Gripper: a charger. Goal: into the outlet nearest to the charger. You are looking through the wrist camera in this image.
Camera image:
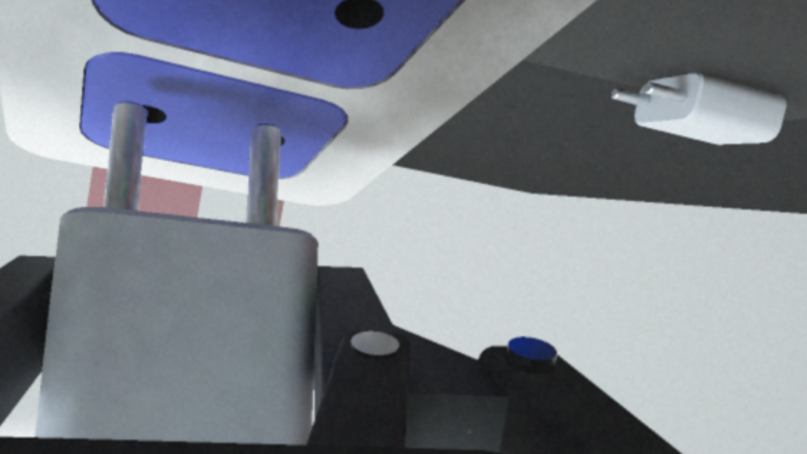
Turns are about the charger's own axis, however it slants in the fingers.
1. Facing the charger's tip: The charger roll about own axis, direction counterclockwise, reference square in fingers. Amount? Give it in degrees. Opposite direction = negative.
17
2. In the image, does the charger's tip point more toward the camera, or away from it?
Away
